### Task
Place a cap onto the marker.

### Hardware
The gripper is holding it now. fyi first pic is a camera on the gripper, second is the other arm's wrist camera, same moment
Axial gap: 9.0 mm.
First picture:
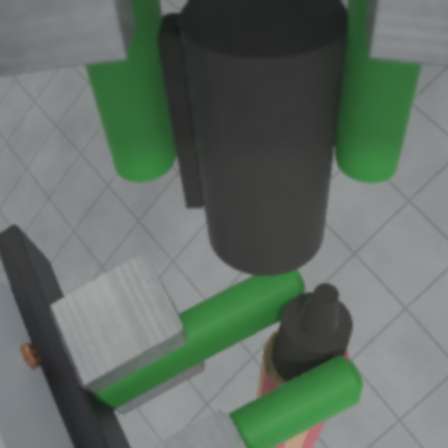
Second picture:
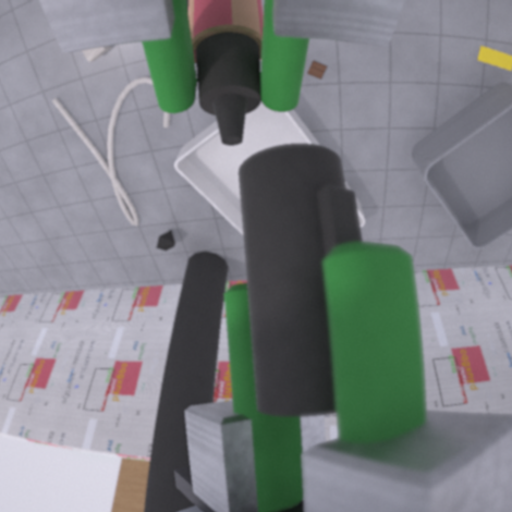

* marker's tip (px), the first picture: (326, 293)
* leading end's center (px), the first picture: (266, 230)
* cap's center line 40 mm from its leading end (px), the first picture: (263, 14)
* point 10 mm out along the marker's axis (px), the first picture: (337, 258)
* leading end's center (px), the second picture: (289, 167)
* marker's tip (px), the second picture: (232, 141)
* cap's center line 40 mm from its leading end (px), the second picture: (313, 402)
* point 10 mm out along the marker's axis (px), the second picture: (234, 188)
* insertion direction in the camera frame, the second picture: [-0.05, -1.00, 0.06]
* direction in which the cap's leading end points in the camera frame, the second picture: [-0.08, -0.99, 0.14]
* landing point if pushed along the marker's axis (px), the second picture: (285, 123)
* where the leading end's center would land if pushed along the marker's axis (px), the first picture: (261, 263)
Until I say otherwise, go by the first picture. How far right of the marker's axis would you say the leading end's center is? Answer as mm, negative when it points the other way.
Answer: -11.7
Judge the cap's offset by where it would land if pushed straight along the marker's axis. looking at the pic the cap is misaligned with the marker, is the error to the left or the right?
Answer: to the left
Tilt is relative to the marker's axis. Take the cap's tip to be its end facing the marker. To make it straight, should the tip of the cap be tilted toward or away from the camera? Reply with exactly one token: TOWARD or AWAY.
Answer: TOWARD
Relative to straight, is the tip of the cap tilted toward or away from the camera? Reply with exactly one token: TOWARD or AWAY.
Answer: AWAY
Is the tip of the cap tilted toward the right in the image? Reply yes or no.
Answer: yes
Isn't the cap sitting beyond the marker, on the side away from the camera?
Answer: Yes
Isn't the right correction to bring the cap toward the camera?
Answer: Yes
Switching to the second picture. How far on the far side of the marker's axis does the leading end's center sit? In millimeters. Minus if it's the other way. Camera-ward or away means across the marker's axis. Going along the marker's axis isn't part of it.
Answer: -6.4
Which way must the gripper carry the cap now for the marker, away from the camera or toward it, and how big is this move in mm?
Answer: Away from the camera, 6.4 mm.
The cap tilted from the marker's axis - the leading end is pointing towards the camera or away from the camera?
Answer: away
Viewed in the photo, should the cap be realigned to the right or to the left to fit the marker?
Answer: Left
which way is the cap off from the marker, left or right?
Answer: right
